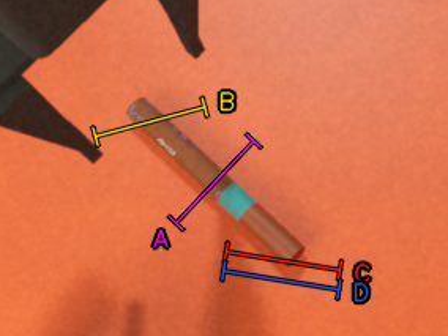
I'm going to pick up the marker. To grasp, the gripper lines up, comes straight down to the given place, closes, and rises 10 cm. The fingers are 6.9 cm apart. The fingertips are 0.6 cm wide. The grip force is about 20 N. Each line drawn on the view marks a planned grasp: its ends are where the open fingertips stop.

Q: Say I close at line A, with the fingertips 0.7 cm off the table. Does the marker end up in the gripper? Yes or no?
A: Yes
